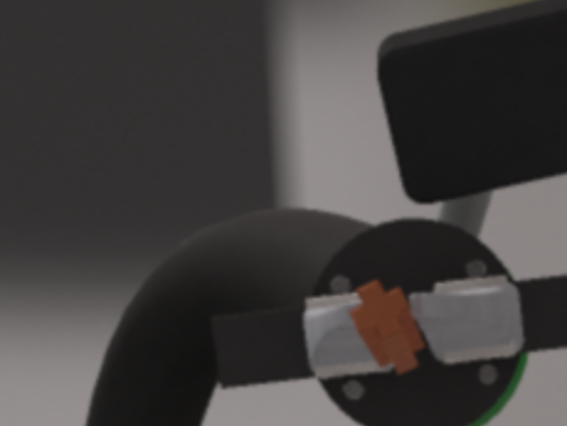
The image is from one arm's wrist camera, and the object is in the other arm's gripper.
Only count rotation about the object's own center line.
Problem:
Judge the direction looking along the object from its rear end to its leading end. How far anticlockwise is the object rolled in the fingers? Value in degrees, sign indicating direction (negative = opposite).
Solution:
-18.7
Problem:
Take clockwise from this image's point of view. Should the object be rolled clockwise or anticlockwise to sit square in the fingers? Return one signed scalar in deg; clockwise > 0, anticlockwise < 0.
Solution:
18.7
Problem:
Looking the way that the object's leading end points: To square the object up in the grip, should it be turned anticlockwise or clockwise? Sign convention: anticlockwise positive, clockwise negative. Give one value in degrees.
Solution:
18.7
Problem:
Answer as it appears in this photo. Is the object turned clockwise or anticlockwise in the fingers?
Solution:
anticlockwise
